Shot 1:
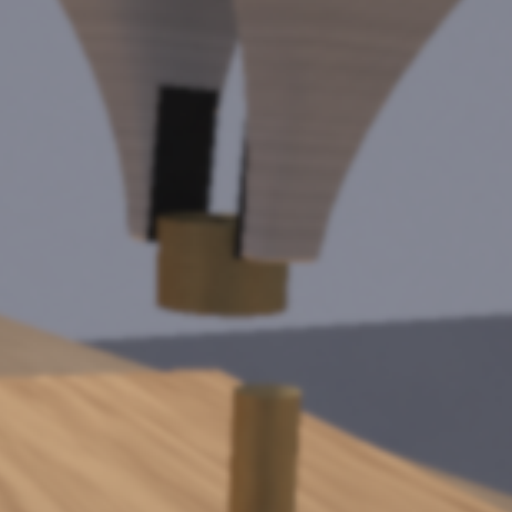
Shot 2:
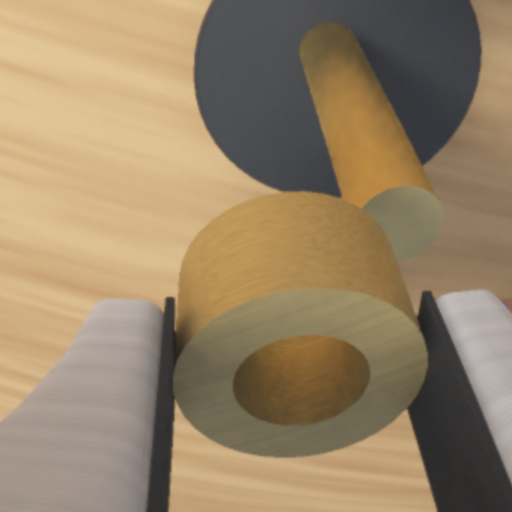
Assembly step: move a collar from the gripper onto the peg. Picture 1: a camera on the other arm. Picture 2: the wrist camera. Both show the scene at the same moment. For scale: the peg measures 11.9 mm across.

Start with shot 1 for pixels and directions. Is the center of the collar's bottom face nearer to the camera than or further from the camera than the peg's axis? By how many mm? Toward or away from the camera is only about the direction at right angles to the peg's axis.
Further, 12.8 mm
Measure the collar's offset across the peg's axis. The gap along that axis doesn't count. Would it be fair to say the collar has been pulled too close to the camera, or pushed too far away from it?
pushed
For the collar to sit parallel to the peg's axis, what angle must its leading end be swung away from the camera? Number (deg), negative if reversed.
0.0
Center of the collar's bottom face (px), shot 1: (221, 306)
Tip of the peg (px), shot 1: (267, 390)
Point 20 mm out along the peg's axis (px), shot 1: (272, 275)
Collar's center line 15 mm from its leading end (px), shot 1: (224, 223)
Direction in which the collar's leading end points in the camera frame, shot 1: [-0.04, 0.98, 0.20]
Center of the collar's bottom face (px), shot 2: (287, 279)
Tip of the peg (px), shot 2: (399, 225)
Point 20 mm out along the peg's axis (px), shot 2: (438, 330)
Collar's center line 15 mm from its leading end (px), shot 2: (301, 377)
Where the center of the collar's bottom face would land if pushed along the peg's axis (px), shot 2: (278, 217)
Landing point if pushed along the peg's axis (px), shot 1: (218, 374)
